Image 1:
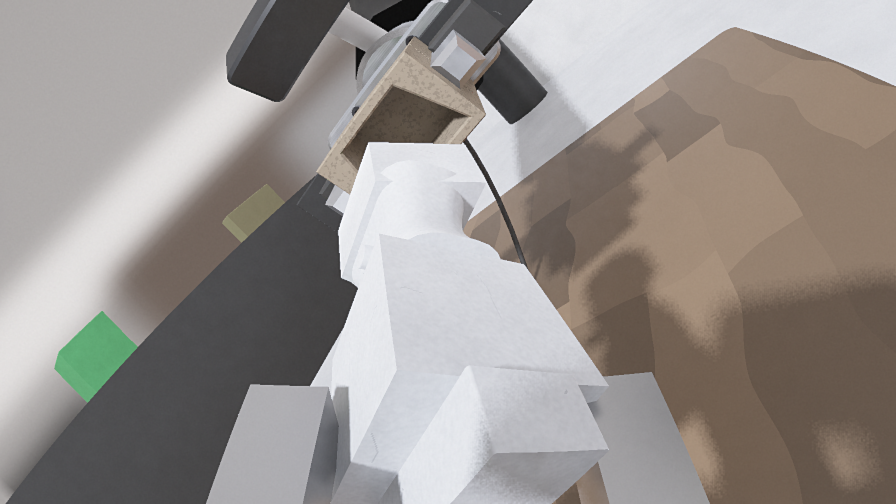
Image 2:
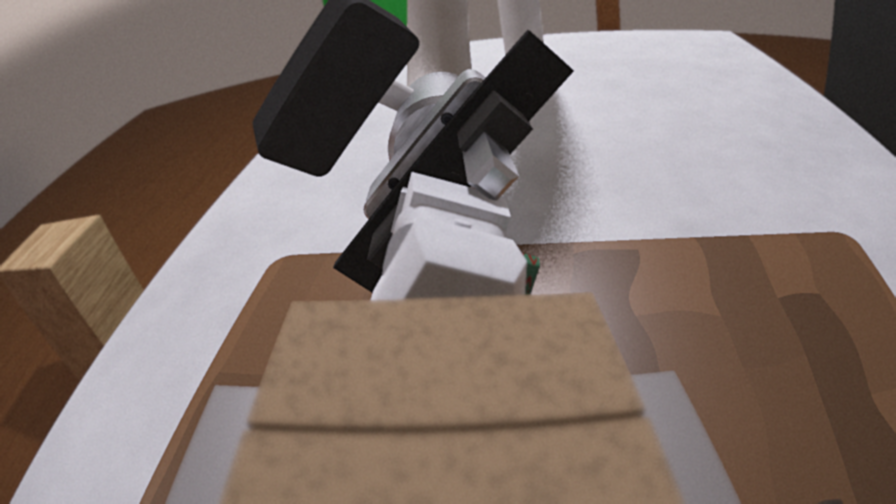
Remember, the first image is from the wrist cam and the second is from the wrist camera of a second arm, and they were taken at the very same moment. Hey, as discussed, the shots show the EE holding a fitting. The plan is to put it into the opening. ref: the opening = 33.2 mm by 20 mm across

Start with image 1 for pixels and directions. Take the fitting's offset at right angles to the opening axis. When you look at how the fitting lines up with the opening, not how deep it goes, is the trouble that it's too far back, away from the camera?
Yes

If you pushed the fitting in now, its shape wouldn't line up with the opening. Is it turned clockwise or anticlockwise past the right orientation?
It's turned anticlockwise past it.

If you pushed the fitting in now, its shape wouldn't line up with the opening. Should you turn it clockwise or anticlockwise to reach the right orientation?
Turn it clockwise.

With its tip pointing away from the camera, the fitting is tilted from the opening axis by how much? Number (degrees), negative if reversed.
-5

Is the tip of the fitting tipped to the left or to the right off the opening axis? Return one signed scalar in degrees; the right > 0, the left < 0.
-13

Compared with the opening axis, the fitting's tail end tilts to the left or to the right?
right
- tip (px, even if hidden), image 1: [391, 182]
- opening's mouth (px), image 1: [398, 143]
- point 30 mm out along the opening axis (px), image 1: [387, 185]
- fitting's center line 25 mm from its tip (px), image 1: [407, 247]
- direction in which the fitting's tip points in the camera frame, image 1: [-0.21, -0.59, 0.78]
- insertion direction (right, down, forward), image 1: [-0.02, -0.49, 0.87]
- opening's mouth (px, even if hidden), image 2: [444, 370]
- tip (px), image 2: [459, 308]
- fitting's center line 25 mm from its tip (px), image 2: [453, 266]
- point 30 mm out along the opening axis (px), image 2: [441, 265]
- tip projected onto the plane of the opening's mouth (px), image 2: [465, 380]
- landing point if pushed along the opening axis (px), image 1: [397, 157]

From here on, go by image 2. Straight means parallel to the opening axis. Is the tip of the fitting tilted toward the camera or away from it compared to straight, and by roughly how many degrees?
Toward the camera, 14°

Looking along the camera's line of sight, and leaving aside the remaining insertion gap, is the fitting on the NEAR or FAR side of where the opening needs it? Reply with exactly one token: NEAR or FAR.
FAR
